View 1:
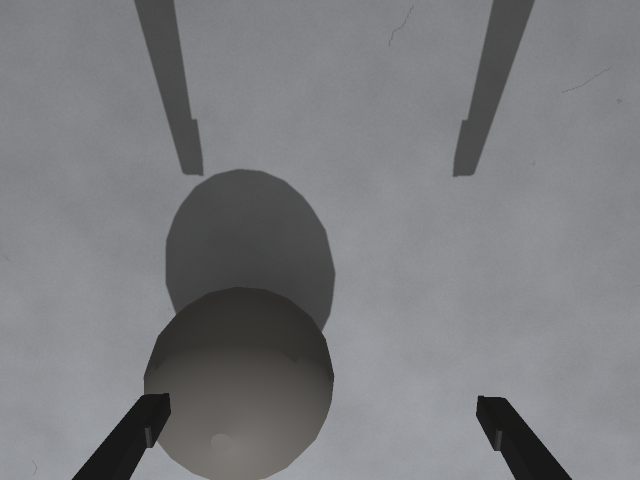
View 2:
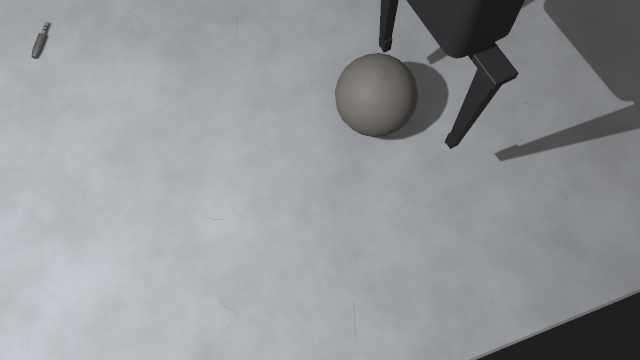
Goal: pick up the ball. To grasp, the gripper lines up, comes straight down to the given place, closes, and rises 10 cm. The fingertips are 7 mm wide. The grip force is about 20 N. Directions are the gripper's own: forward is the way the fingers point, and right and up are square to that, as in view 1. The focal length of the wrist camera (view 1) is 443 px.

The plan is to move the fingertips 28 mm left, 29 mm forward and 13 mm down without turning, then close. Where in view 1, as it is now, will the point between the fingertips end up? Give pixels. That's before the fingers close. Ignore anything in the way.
(242, 387)

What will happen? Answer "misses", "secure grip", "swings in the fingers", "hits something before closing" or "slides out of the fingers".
secure grip
